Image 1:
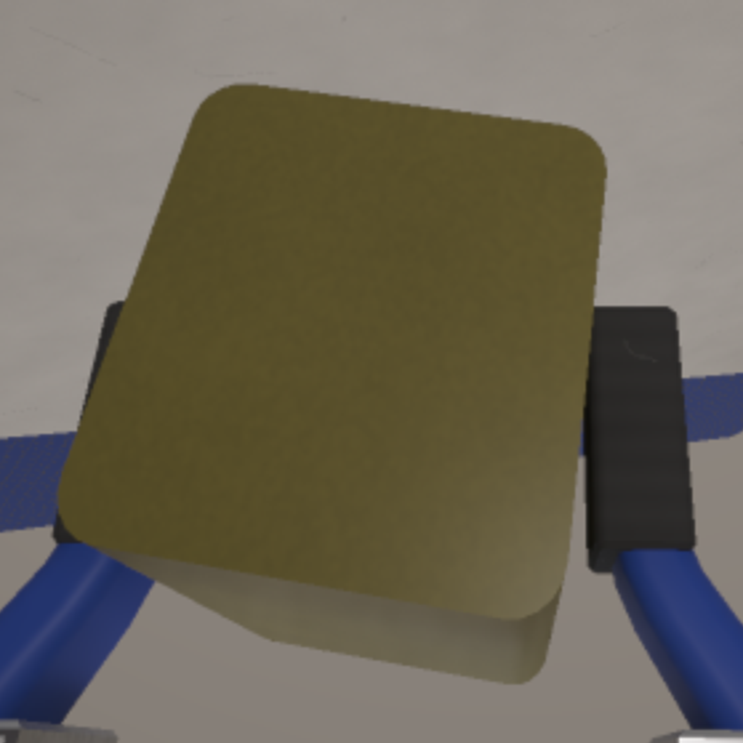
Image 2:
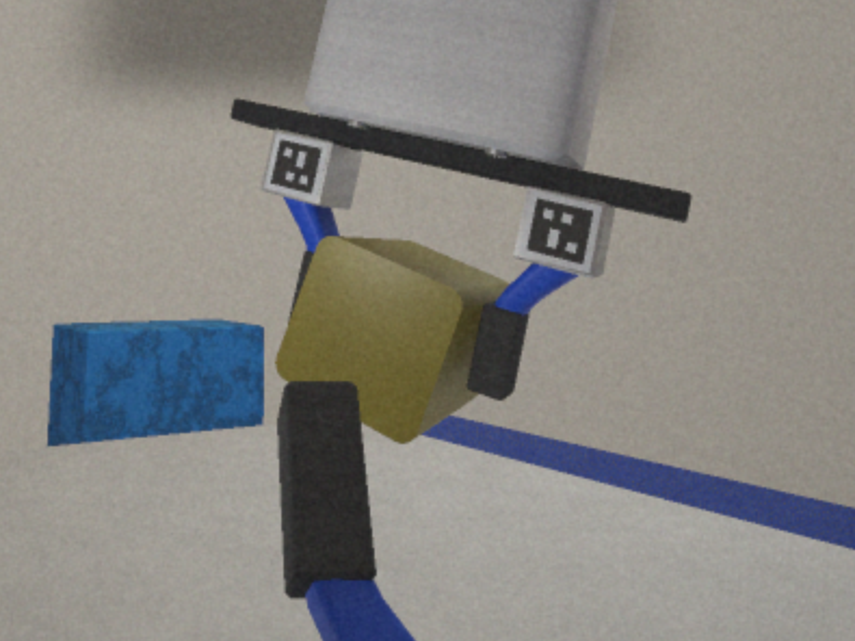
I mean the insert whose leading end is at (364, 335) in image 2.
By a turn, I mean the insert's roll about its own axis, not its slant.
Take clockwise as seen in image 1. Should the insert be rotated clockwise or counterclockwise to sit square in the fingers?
Counterclockwise
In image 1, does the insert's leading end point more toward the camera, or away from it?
Toward
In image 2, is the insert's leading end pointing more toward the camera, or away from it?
Toward
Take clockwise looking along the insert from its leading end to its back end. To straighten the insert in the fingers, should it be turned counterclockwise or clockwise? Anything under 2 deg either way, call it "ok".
Counterclockwise
